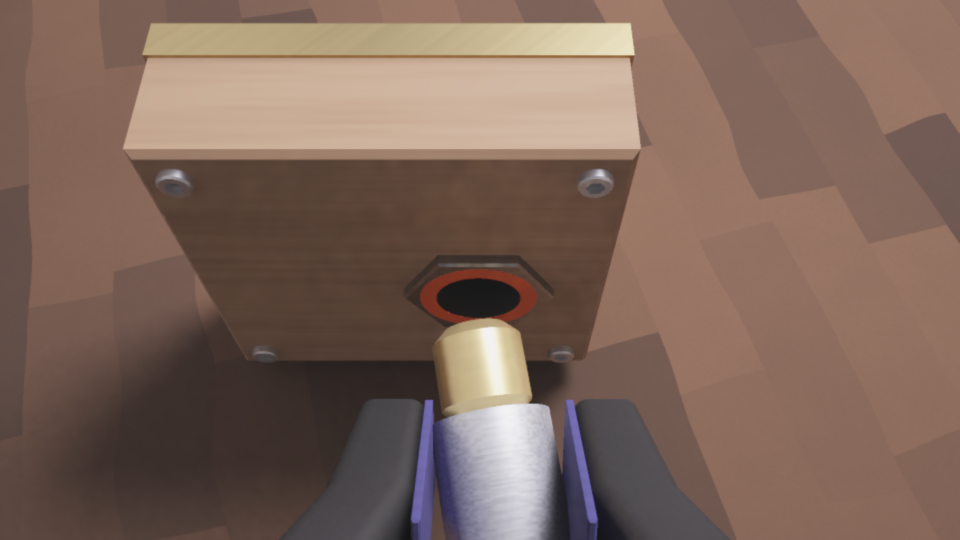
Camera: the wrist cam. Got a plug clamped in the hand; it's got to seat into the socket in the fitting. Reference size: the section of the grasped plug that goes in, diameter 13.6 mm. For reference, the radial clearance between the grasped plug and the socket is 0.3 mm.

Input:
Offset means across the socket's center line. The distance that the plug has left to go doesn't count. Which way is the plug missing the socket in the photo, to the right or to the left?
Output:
It's missing it to the left.
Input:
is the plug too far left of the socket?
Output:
yes
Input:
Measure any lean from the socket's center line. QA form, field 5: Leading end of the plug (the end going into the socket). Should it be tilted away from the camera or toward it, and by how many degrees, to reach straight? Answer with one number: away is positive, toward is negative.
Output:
10°
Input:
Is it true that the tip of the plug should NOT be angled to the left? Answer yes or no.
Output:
yes
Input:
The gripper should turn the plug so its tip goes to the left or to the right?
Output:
So the tip goes to the right.
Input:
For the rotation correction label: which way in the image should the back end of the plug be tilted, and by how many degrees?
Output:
Left, 9°
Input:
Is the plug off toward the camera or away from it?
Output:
toward
